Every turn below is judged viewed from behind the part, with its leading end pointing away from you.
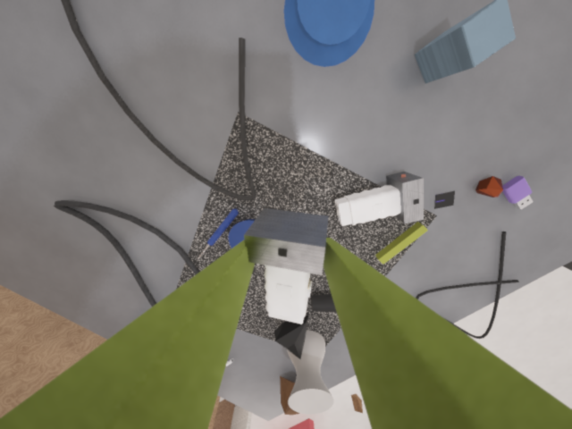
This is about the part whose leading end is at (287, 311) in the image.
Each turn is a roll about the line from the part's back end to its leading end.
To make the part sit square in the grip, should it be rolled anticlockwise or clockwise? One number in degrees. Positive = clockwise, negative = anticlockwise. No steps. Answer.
-13
